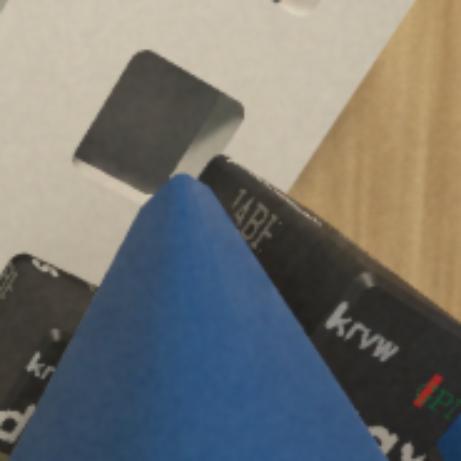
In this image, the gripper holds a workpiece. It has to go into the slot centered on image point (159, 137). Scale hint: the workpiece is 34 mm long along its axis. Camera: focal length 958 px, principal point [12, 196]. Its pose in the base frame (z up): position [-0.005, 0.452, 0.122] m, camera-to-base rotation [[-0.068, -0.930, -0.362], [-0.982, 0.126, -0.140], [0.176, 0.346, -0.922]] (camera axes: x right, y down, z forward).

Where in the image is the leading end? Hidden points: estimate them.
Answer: [228, 237]

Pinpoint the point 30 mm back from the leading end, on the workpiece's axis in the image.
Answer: [356, 367]

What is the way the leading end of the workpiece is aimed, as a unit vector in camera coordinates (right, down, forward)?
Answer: [-0.12, -0.30, 0.95]

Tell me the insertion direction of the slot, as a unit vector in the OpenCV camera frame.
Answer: [-0.18, -0.35, 0.92]

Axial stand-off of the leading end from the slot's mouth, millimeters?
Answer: 8.0 mm

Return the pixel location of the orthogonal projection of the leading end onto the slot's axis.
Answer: [183, 159]

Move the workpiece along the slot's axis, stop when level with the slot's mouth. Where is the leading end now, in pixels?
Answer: [201, 210]

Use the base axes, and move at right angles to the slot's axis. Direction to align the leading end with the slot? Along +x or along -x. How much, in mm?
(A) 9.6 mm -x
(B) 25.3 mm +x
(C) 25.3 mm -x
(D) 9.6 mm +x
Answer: D

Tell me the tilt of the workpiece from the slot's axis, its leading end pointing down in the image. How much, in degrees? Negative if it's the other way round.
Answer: 3

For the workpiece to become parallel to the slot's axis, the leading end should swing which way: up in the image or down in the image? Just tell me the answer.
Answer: up

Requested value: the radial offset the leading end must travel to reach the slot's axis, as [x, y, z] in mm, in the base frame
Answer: [9.6, 4.9, 0.0]

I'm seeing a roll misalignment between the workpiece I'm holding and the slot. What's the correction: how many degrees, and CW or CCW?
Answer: 3° CCW

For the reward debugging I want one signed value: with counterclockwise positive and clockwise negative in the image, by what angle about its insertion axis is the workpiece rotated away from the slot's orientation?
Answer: -3°

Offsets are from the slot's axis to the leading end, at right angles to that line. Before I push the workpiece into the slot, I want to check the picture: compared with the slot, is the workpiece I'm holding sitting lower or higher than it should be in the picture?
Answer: lower

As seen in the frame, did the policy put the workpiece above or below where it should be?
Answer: Below

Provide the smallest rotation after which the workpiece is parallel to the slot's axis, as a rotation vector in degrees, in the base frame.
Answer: [3, -3, 0]

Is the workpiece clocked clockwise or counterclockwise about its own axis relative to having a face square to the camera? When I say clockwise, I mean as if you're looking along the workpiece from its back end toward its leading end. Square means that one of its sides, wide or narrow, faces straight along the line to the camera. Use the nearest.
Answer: counterclockwise

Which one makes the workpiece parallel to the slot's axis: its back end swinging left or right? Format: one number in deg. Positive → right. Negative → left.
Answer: 3

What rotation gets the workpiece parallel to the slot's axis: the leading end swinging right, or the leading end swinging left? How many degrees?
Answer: left, 3 degrees

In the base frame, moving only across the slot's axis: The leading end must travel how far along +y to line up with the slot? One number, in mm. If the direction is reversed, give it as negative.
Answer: 4.9
